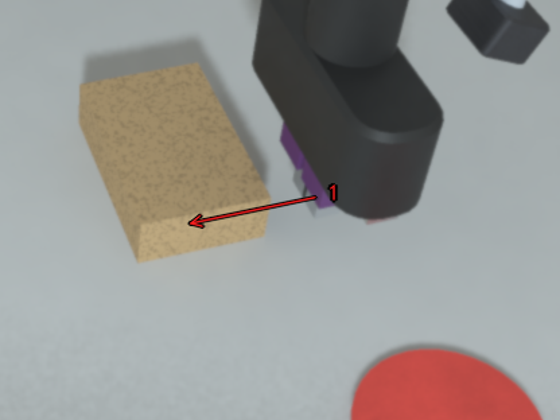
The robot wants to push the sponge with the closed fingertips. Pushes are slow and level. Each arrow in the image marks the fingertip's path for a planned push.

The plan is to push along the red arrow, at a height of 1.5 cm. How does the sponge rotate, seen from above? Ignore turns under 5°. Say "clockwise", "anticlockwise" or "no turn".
clockwise
